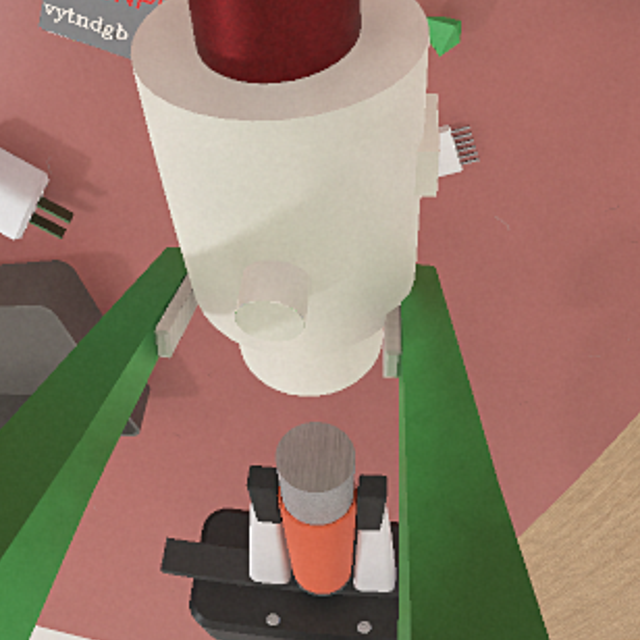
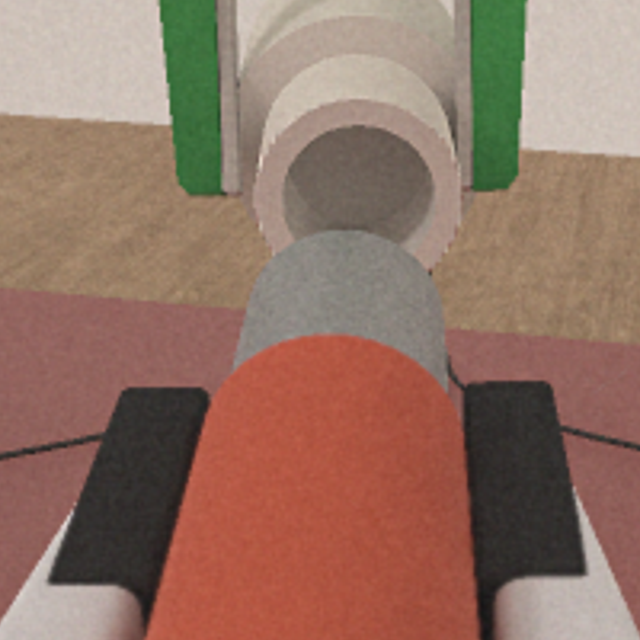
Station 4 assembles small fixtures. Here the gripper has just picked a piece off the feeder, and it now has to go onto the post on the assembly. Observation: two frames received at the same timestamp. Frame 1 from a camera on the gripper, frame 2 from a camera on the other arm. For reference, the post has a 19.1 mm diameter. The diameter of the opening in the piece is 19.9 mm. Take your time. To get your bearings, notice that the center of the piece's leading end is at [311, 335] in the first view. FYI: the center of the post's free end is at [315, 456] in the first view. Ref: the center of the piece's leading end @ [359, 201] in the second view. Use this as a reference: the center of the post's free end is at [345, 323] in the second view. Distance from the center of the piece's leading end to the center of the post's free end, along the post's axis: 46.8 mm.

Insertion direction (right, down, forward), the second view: [0.00, 0.52, -0.85]
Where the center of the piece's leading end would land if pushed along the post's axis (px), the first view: [315, 440]
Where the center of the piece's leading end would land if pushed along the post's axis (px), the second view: [344, 363]

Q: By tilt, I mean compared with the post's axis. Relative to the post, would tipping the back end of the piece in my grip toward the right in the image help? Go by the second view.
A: Yes

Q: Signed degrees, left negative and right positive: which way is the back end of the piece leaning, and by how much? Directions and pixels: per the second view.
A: -2°
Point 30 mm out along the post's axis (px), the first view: [312, 397]

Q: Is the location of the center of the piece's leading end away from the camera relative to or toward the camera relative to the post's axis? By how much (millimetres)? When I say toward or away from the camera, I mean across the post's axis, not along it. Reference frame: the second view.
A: Away, 4.3 mm

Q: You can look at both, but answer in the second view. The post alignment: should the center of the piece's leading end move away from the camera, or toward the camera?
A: Toward
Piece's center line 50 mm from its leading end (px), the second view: [355, 96]
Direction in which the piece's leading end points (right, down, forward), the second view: [0.04, 0.52, -0.85]
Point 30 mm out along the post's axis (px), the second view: [355, 215]

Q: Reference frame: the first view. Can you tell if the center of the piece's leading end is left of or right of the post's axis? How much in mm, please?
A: Right, 0.3 mm
